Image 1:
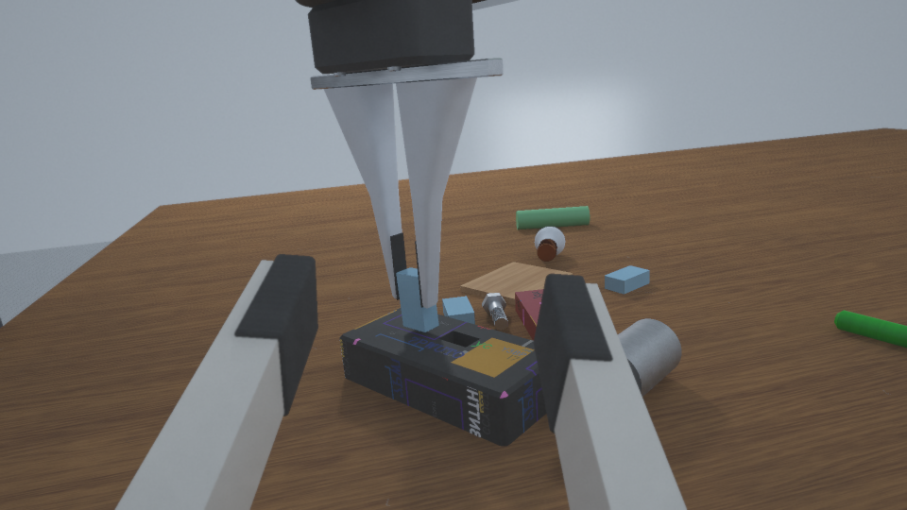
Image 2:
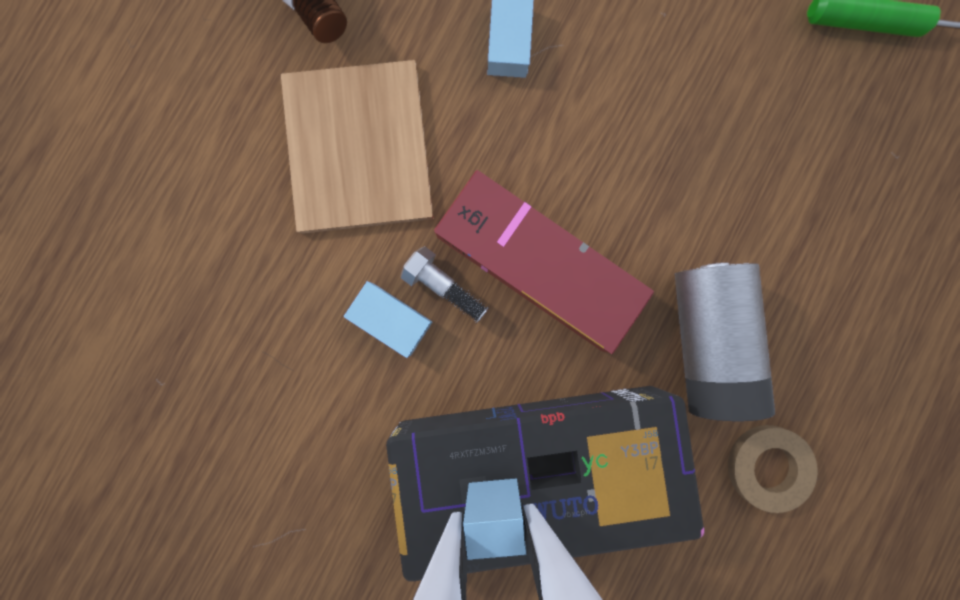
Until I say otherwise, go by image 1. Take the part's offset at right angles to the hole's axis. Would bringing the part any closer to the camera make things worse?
No
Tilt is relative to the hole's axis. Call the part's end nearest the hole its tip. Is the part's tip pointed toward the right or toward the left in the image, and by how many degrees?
Toward the right, 2°
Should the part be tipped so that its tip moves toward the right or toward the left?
Its tip should move toward the left.
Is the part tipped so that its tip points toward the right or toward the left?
Its tip points toward the right.
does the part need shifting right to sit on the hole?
yes
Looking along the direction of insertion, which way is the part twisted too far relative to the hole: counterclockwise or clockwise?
clockwise
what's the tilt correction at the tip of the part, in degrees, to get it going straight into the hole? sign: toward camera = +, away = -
-2°
